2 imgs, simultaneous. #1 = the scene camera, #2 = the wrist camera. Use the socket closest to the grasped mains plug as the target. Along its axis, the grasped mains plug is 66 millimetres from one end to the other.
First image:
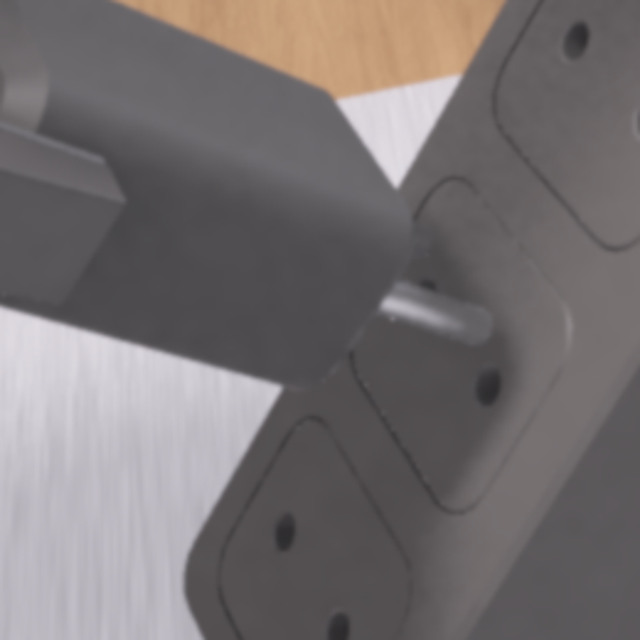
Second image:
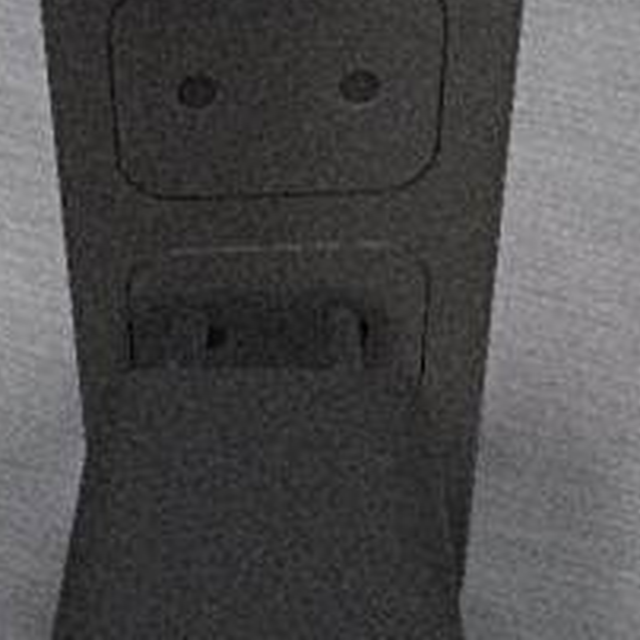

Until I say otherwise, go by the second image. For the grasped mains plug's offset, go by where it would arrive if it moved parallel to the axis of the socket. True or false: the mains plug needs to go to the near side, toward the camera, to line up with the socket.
False

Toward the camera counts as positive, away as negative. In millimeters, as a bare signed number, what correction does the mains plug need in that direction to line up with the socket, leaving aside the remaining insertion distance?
-6.6

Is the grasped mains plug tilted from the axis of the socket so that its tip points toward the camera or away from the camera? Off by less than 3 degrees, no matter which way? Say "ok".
Away

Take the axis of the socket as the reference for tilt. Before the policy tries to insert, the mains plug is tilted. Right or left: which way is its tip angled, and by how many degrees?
Right, 3 degrees

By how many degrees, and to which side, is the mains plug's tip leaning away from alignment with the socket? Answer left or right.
3 degrees, right

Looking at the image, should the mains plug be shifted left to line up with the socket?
No
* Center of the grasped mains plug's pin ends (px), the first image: (453, 284)
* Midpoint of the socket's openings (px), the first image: (453, 340)
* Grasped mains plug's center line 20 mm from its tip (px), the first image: (320, 237)
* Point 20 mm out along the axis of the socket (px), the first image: (318, 311)
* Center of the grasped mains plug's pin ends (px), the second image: (265, 318)
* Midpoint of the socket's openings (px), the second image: (279, 337)
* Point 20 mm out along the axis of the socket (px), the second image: (287, 473)
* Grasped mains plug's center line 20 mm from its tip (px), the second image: (263, 448)
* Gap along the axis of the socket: 3.0 mm
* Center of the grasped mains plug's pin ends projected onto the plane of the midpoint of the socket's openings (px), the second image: (264, 300)
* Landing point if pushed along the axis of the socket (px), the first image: (472, 289)
